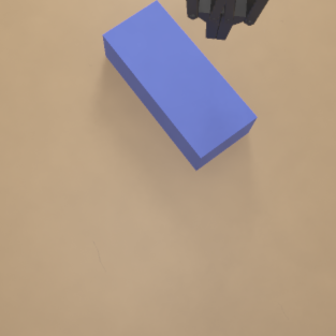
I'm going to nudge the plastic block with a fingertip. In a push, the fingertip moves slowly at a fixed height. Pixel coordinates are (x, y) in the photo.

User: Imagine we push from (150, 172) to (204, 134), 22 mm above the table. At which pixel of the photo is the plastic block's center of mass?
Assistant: (176, 84)

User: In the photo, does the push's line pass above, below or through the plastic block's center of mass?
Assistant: Below it

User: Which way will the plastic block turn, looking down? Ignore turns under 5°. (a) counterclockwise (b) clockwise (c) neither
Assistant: a
